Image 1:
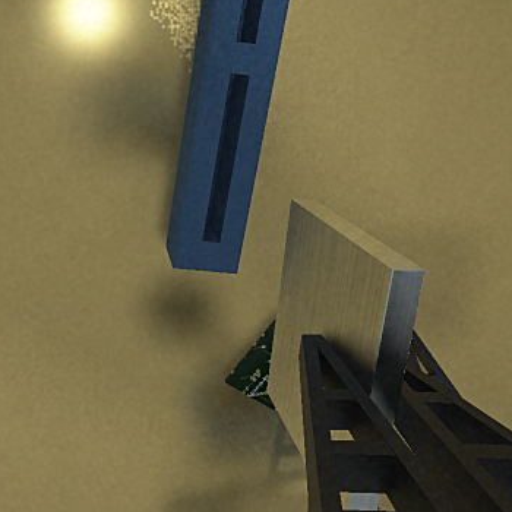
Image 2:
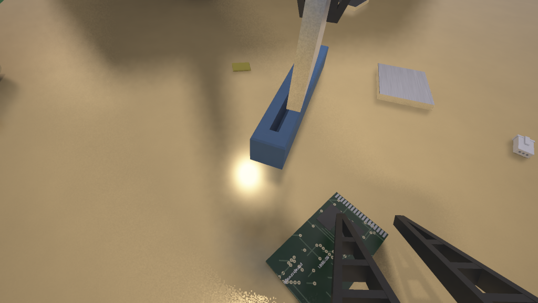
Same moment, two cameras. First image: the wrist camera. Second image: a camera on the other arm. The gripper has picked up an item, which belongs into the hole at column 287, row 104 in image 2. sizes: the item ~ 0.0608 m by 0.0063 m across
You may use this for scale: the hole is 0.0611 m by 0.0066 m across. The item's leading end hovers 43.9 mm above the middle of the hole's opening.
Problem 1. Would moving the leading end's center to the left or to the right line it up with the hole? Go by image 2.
Left

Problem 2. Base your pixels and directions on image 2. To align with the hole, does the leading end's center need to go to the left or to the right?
Left

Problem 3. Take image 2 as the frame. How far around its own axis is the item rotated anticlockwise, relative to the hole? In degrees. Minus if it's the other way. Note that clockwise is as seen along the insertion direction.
4

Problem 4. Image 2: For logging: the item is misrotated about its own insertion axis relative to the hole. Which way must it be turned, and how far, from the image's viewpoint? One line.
clockwise 4 degrees
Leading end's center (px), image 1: (288, 299)
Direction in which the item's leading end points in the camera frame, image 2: [-0.09, 0.67, 0.74]
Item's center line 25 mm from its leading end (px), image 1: (326, 345)

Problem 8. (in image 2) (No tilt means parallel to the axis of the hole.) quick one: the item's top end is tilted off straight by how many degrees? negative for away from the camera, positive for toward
-2°

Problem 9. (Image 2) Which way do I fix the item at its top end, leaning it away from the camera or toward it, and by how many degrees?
Toward the camera, 2°
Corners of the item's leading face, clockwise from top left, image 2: (308, 51), (318, 53), (300, 112), (286, 109)
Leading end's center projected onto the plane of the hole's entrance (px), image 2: (293, 135)
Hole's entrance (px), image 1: (224, 161)
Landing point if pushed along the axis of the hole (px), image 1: (247, 242)

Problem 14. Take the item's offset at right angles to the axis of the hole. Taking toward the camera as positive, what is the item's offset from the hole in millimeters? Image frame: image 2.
31 mm

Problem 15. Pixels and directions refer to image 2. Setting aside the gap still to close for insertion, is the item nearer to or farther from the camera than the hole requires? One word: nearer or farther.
nearer
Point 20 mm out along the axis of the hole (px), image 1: (239, 176)
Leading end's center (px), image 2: (304, 77)

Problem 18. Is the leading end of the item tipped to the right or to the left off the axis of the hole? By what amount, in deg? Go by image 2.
Left, 1 degree
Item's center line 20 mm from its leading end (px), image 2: (313, 37)
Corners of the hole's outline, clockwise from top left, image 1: (230, 73), (249, 75), (219, 242), (202, 241)
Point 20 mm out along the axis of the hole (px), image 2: (290, 81)
